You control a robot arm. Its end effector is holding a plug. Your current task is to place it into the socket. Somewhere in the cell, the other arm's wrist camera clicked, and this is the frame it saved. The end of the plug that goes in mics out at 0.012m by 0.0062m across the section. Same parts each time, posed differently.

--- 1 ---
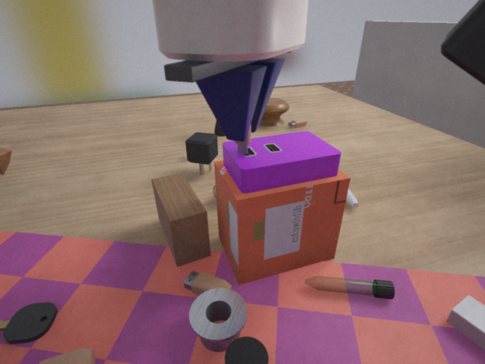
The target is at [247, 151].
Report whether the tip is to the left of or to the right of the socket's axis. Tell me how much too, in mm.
Left, 3.1 mm

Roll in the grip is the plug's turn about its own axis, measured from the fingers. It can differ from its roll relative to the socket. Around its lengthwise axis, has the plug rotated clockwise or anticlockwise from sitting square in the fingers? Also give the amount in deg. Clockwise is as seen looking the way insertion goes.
Anticlockwise, 20 degrees

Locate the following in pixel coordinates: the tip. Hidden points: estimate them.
[242, 150]

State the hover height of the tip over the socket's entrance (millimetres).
1.4 mm

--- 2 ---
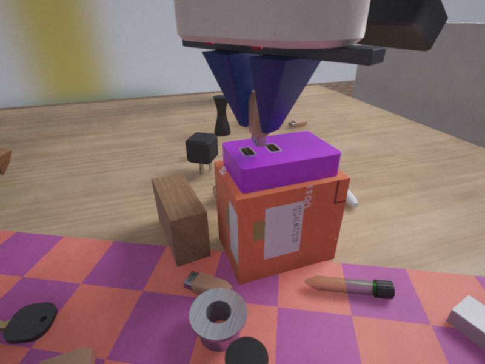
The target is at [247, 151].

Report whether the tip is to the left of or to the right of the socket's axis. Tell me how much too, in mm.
Right, 7.0 mm

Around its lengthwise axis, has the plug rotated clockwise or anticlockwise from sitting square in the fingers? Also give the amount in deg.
Clockwise, 27 degrees

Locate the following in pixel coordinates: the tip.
[258, 143]

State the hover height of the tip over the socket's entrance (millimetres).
6.7 mm

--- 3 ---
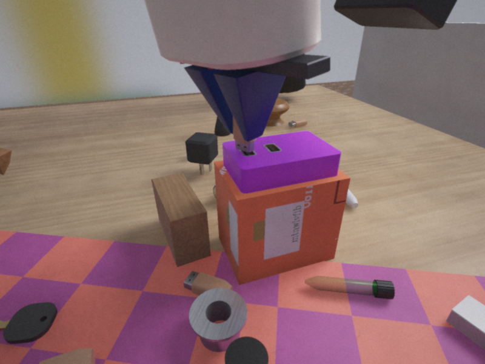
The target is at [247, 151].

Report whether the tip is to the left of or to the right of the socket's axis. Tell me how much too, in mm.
Left, 1.8 mm

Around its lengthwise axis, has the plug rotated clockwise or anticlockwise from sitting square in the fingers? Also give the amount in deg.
Anticlockwise, 18 degrees

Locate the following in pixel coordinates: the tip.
[244, 149]

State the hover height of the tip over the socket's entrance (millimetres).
1.7 mm

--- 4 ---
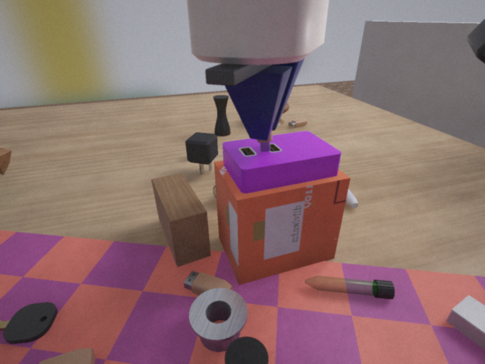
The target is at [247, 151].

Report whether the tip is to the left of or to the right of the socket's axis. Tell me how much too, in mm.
Right, 11.8 mm

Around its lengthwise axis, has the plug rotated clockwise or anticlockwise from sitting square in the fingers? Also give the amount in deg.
Anticlockwise, 18 degrees

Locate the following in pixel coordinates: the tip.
[265, 147]

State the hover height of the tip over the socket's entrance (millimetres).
0.7 mm

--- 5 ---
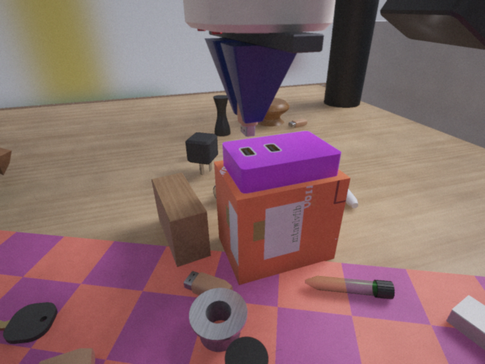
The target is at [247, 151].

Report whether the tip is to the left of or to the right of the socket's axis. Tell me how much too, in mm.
0.0 mm

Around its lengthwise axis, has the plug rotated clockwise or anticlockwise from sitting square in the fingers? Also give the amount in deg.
0 degrees

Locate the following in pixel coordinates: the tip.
[247, 133]

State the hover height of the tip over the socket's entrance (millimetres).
12.6 mm

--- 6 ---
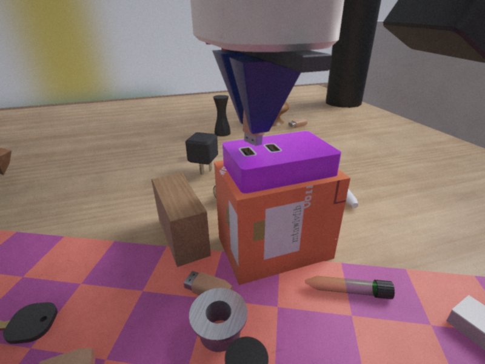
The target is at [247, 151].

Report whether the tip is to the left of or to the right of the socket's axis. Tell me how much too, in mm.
Right, 3.5 mm

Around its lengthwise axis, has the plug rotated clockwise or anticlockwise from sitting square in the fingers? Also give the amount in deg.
Anticlockwise, 23 degrees

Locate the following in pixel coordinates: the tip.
[252, 142]

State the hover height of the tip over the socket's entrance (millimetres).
5.8 mm

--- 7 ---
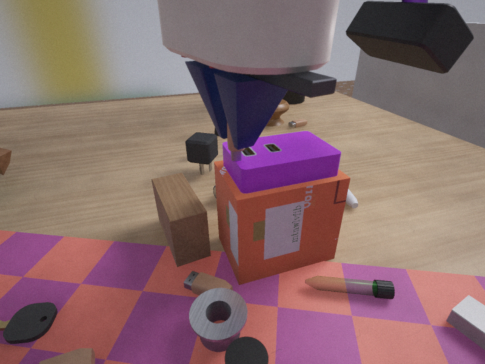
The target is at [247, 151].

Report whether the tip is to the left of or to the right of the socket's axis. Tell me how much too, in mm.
Left, 7.5 mm

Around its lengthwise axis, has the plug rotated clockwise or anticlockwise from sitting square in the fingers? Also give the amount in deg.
Clockwise, 26 degrees

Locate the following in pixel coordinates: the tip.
[235, 156]

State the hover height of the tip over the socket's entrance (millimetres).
0.4 mm
